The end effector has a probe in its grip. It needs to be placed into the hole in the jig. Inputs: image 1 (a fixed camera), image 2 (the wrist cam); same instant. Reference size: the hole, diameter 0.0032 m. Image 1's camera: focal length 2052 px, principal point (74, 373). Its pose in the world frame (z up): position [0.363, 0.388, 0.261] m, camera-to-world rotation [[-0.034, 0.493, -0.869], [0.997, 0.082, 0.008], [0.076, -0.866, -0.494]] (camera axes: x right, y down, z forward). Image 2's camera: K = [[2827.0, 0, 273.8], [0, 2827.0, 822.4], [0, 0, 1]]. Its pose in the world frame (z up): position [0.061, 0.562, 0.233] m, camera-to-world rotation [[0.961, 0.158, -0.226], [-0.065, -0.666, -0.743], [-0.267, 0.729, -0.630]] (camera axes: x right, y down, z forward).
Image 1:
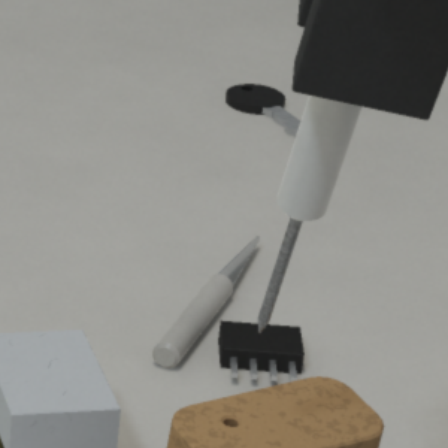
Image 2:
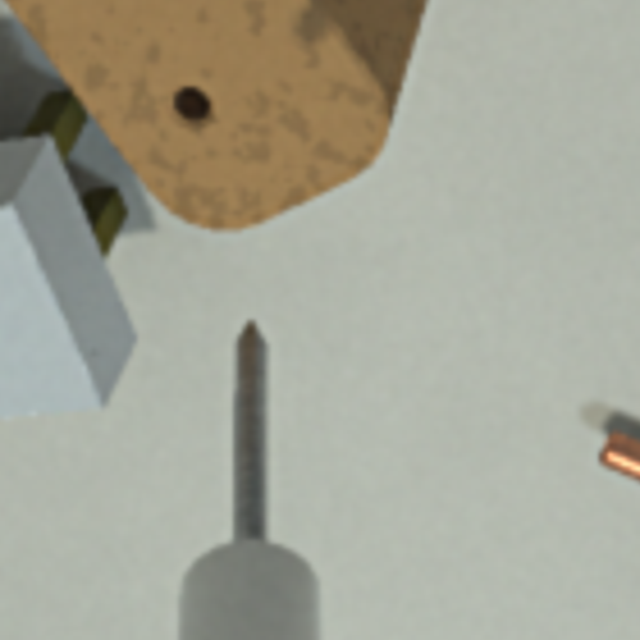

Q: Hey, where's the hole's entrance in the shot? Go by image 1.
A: (231, 421)
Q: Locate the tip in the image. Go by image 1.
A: (259, 332)
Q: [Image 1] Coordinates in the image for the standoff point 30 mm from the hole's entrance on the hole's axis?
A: (256, 301)
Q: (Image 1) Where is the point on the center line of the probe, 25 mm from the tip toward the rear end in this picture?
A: (289, 240)
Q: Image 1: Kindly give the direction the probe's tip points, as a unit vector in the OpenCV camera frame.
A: [-0.17, 0.68, 0.71]
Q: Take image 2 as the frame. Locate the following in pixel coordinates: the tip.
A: (250, 320)
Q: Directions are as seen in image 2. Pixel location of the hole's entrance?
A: (190, 107)
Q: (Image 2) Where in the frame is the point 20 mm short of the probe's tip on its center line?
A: (250, 472)
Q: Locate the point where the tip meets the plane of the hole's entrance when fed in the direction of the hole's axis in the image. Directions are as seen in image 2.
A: (320, 111)
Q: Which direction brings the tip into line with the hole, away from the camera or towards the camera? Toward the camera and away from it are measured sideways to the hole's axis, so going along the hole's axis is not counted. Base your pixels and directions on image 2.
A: Away
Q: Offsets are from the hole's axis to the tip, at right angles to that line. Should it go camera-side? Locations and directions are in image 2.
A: No.
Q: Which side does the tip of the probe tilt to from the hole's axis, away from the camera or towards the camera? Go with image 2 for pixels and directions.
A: Away
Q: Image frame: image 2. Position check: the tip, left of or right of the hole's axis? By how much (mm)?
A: Right, 10.4 mm
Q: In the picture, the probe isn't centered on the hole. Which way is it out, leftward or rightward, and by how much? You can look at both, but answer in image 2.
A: Rightward, 10.4 mm
